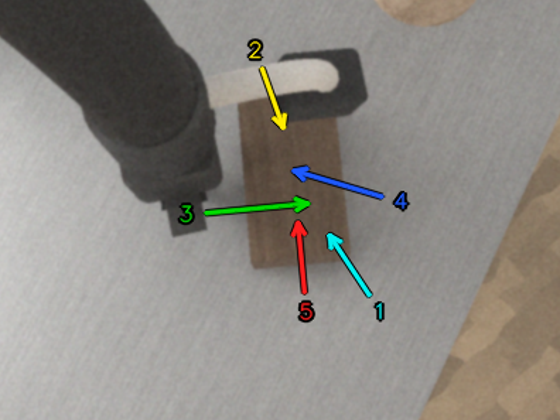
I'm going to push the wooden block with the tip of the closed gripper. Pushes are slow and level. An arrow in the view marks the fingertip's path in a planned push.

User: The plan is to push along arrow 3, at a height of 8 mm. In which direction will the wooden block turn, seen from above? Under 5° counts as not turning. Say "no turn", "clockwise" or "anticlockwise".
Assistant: anticlockwise

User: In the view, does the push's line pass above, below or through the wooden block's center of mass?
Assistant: Below it

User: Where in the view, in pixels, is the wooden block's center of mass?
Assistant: [293, 181]

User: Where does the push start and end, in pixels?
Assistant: From [206, 213] to [307, 203]
